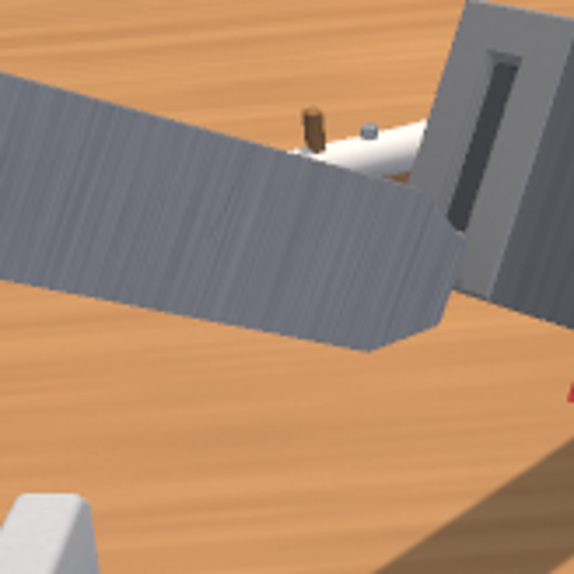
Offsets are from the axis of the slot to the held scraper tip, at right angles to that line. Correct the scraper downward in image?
No
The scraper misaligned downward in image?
Yes
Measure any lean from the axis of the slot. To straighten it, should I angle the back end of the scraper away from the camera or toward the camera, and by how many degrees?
Toward the camera, 9 degrees
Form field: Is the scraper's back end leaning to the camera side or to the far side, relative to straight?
The back end leans 9° to the far side.
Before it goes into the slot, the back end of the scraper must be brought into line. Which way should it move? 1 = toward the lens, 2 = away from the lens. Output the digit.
1
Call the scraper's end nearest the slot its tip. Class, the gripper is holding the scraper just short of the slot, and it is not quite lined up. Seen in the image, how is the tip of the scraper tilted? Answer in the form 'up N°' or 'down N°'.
up 4°
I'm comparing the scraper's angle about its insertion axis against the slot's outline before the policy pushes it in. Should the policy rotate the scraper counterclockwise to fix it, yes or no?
Yes.
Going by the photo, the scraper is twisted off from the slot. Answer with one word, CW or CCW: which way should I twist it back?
CCW
